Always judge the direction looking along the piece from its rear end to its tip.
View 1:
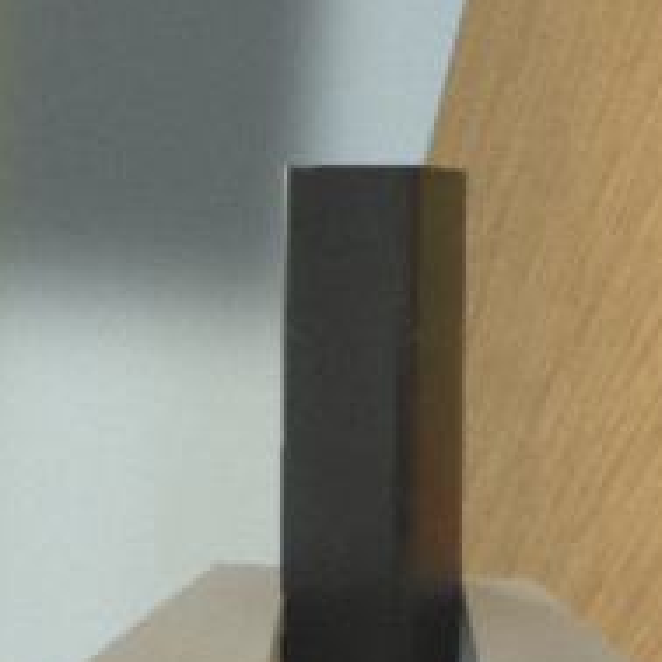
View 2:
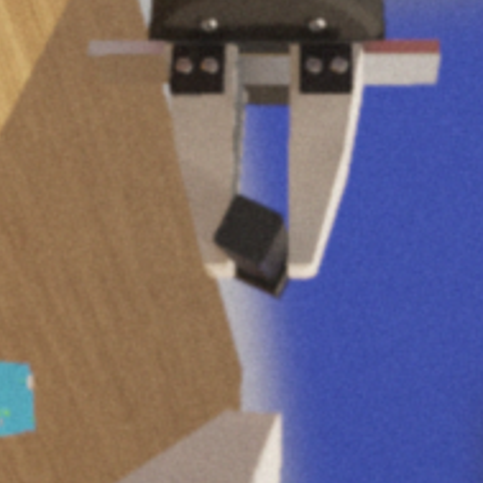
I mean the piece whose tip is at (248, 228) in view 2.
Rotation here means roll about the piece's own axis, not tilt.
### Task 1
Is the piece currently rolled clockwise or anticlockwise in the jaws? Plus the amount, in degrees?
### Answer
26 degrees anticlockwise
